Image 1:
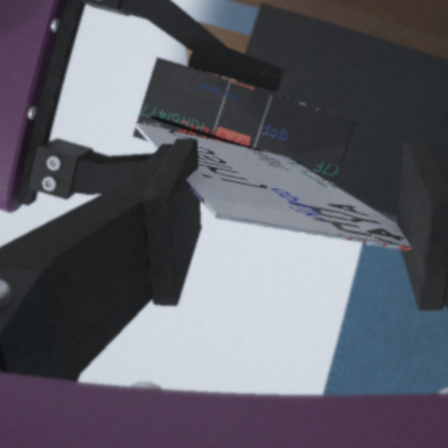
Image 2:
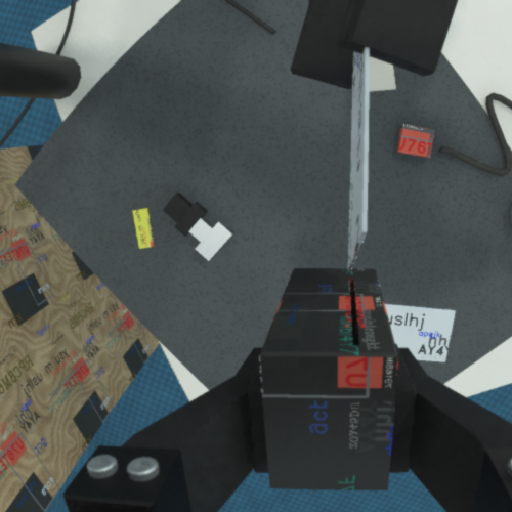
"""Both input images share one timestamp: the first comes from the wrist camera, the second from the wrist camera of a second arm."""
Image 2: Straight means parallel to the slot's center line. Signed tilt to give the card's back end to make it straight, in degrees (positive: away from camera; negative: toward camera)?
-24°

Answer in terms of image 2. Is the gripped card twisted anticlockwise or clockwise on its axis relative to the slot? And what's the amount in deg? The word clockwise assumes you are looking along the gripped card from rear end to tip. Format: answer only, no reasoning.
2° anticlockwise

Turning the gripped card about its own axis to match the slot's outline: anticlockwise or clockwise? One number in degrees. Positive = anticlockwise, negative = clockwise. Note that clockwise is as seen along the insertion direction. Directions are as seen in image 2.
-2

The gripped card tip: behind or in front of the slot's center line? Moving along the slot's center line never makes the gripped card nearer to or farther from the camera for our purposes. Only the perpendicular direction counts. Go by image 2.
in front

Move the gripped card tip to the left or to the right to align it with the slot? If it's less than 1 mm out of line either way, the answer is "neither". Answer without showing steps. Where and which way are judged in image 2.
neither

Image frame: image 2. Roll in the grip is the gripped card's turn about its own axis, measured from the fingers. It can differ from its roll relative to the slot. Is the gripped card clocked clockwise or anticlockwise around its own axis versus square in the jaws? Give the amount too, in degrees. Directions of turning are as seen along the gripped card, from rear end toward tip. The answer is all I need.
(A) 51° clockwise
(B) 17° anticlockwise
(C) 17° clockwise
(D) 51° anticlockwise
C

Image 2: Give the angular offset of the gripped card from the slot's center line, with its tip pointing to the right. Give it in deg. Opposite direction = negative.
-1

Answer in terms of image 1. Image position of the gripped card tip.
x=214, y=141

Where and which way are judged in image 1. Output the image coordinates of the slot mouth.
x=225, y=140

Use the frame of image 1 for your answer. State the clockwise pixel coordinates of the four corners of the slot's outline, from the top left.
x=153, y=115, x=298, y=162, x=297, y=166, x=152, y=119

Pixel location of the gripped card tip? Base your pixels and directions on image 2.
x=355, y=257

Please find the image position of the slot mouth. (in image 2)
x=353, y=305

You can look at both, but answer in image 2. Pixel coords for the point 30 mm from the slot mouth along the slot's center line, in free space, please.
x=355, y=192

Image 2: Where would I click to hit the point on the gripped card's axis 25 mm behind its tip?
x=357, y=166

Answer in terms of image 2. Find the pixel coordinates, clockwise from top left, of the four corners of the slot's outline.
x=349, y=279, x=354, y=279, x=359, y=343, x=352, y=343

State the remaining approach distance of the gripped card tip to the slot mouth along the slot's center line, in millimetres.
13.7 mm

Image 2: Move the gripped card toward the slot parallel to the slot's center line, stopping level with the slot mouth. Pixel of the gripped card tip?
x=354, y=308

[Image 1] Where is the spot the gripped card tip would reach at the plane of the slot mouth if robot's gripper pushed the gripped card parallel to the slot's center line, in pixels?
x=217, y=138

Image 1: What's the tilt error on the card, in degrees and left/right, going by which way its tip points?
22° left
